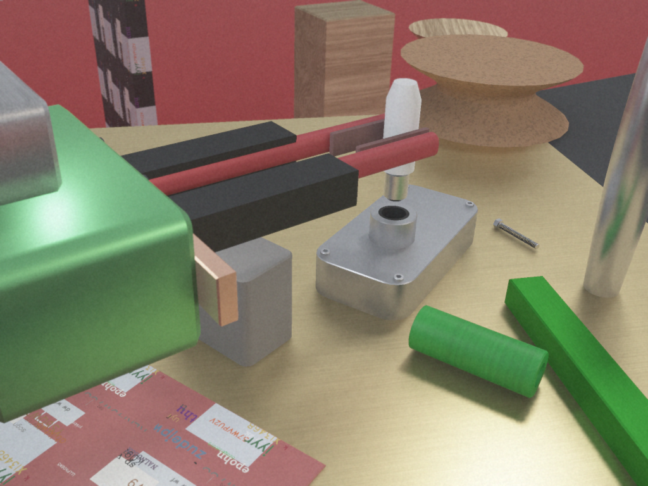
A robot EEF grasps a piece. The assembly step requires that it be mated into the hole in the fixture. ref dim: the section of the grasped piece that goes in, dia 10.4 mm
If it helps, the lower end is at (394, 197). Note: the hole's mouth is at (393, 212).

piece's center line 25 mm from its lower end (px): (399, 143)
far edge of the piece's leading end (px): (395, 194)
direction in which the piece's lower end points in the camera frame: [-0.03, 0.86, 0.51]
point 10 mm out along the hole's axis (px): (395, 192)
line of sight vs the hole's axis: 62°
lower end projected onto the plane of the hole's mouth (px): (393, 212)

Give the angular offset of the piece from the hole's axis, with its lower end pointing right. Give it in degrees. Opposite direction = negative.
0

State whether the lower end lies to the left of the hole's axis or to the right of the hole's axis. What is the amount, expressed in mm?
0.1 mm left
